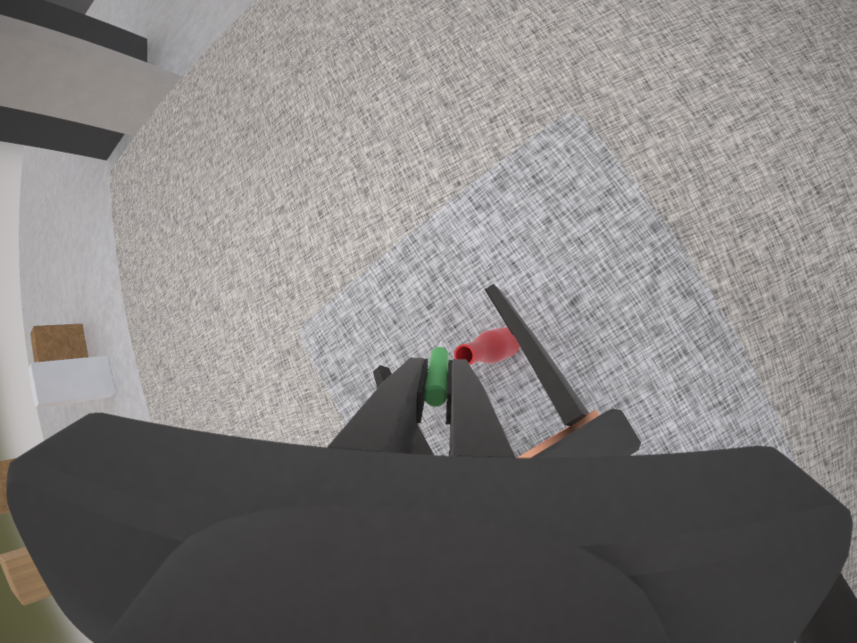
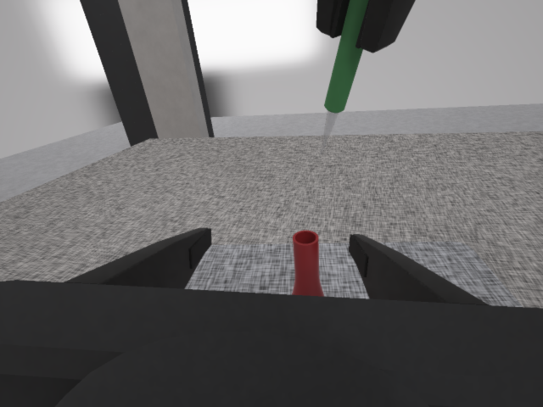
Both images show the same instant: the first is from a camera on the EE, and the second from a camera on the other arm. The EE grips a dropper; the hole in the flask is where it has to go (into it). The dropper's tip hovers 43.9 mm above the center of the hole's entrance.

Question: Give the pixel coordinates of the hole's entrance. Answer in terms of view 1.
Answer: (464, 355)

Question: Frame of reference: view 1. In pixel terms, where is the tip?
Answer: (441, 341)

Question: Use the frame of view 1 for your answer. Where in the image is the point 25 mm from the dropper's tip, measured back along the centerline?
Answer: (439, 355)

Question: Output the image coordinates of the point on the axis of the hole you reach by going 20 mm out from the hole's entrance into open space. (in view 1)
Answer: (452, 358)

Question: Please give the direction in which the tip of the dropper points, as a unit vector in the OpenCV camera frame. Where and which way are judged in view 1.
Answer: [0.06, -0.22, 0.97]

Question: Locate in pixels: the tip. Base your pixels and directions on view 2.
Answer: (321, 153)

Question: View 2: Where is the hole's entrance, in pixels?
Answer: (305, 237)

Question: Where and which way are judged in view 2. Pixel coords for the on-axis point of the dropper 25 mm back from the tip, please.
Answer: (334, 106)

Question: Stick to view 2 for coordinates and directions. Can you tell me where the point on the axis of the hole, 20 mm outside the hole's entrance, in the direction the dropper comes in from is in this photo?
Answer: (304, 205)

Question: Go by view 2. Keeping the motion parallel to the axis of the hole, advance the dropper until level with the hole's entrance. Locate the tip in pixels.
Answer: (321, 228)

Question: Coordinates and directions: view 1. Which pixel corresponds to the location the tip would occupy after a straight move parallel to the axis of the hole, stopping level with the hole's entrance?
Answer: (468, 336)

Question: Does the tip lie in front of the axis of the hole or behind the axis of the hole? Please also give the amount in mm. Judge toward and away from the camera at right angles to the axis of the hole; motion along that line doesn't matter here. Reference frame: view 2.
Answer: 9 mm behind

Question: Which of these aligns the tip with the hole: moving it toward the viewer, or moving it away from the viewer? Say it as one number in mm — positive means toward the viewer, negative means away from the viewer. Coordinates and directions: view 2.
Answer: 9

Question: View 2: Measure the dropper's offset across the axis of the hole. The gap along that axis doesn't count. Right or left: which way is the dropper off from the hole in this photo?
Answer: It's off to the right.

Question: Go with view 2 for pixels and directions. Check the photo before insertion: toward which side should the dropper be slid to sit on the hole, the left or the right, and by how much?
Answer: The left, 9 mm

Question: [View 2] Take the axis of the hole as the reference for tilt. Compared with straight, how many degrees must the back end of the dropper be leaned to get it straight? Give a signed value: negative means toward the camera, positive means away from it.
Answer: +20.7°

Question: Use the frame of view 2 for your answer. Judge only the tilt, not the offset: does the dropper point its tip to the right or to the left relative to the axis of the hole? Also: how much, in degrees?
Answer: 12.0° left

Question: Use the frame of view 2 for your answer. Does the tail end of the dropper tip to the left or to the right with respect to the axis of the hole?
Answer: right
